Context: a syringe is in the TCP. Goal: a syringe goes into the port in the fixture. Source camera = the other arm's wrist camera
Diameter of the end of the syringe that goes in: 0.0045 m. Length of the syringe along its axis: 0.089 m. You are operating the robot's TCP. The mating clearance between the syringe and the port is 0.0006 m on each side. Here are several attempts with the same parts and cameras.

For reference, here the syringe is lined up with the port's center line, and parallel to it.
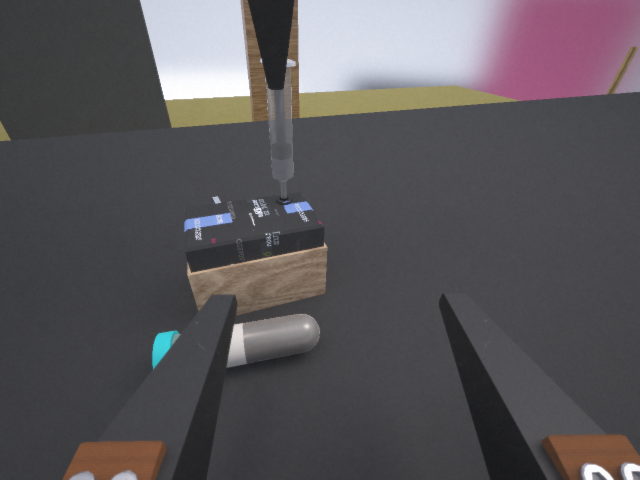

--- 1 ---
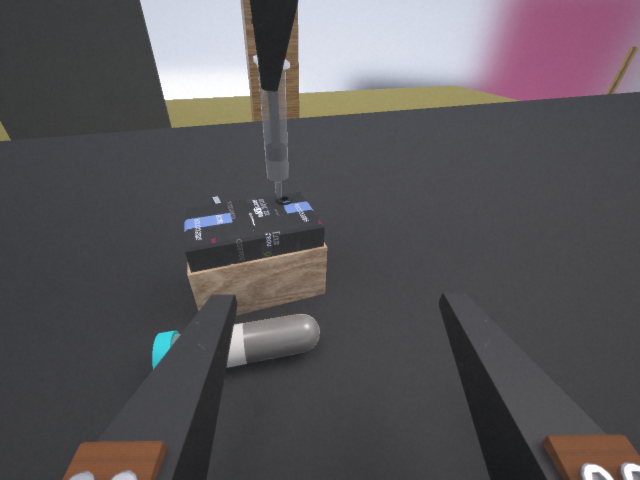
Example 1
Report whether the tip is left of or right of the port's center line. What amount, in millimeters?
Left, 3.0 mm

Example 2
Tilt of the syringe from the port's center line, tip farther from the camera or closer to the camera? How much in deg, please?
Farther, 5°

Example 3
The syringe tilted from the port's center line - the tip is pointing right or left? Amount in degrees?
0°

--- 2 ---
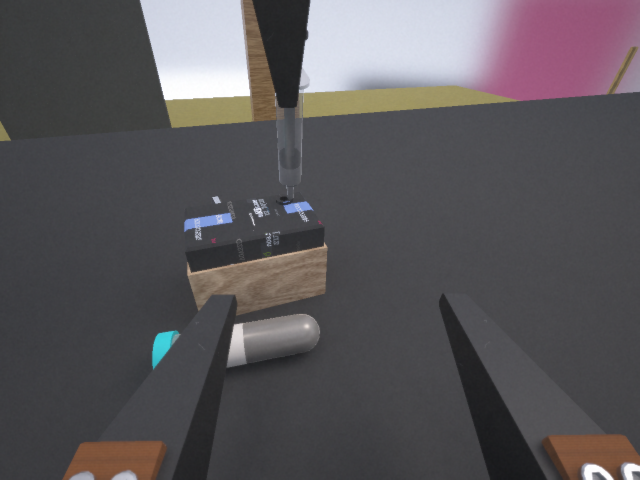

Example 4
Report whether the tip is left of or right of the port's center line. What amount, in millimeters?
Right, 3.8 mm

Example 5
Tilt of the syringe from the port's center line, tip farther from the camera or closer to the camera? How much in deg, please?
Farther, 17°

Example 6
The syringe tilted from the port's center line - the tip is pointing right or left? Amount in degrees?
Left, 1°
